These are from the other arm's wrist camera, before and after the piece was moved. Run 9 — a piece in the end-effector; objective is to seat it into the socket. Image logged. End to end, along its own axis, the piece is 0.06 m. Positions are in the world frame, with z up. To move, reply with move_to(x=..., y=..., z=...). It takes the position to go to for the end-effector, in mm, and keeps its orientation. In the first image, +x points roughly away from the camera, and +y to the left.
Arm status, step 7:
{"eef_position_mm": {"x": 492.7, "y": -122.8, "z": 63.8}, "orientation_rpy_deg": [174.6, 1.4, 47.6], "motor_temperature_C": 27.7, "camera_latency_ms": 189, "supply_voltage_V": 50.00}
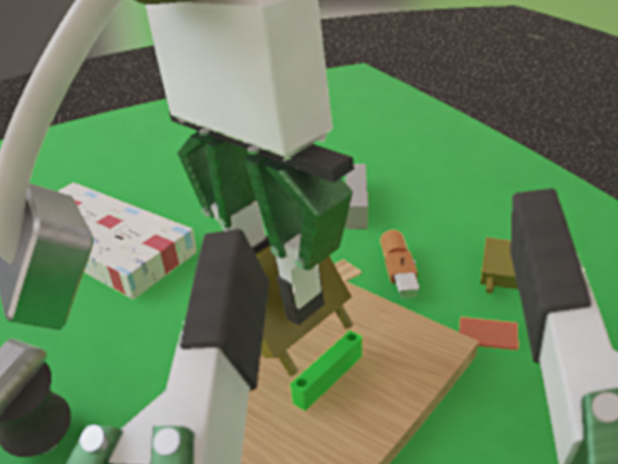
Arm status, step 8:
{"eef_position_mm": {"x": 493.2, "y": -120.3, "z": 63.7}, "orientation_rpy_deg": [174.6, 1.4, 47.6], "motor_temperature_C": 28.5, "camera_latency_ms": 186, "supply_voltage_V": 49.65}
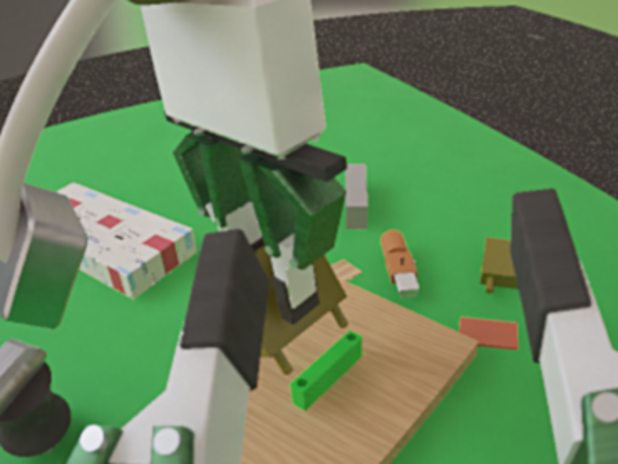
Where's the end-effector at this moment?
{"x": 493.2, "y": -120.3, "z": 63.7}
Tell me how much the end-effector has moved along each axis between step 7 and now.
{"x": 0.5, "y": 2.5, "z": -0.1}
